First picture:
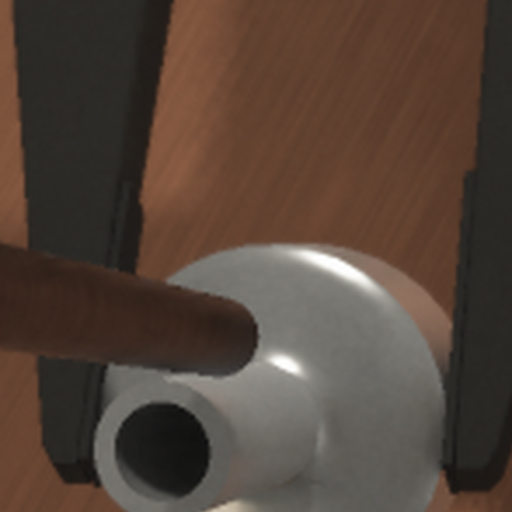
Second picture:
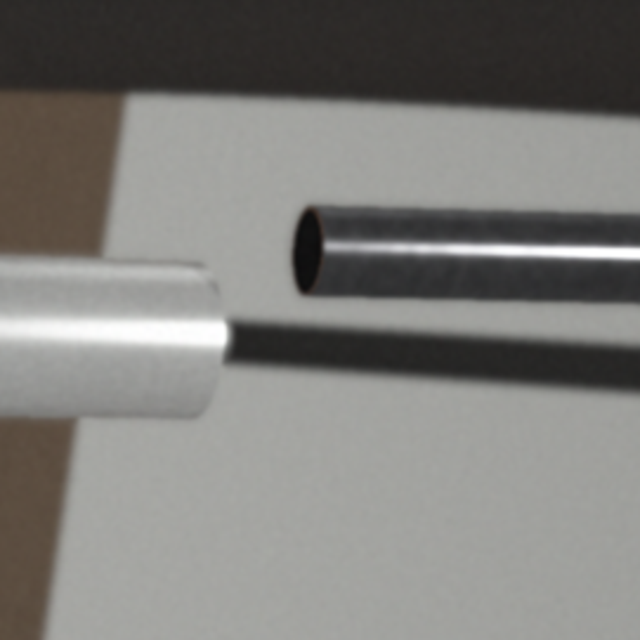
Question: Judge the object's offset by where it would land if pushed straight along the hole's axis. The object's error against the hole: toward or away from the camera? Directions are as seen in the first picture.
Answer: Toward
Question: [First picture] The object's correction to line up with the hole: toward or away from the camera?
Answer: Away
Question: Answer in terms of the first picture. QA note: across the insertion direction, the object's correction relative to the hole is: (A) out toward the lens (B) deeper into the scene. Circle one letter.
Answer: B
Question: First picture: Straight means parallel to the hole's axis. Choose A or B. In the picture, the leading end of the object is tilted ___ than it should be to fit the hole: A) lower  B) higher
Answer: A
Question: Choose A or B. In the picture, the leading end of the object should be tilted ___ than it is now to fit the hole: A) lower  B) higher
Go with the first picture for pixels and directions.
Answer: B
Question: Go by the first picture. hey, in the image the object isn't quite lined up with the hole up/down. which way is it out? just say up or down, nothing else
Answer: up
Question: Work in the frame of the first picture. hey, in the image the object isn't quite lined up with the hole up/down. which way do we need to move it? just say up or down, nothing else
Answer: down
